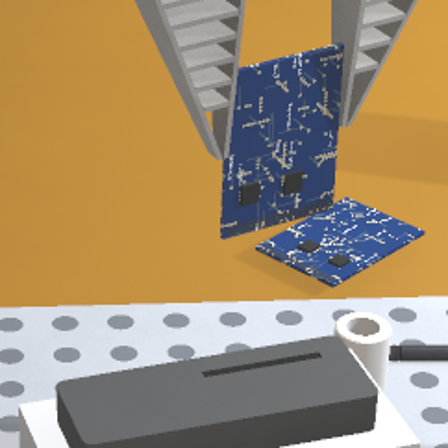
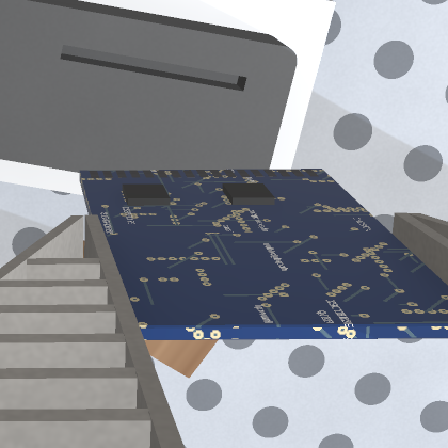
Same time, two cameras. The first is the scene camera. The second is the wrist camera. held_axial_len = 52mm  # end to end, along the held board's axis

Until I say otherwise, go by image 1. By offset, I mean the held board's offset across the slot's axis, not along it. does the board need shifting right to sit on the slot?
no

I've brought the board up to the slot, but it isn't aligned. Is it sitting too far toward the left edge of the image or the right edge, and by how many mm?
The right edge, 1.8 mm

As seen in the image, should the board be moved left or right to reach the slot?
Left

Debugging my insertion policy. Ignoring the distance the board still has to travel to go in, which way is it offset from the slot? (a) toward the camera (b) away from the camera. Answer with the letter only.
a

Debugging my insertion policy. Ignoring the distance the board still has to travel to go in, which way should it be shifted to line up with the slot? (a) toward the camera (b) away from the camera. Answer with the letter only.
b

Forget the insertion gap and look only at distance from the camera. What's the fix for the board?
Move it away from the camera.

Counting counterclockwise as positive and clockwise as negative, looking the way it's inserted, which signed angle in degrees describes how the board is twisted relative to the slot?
11°

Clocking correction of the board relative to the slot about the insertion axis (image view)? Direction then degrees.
CW 11 deg

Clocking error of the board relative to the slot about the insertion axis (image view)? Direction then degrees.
CCW 11 deg
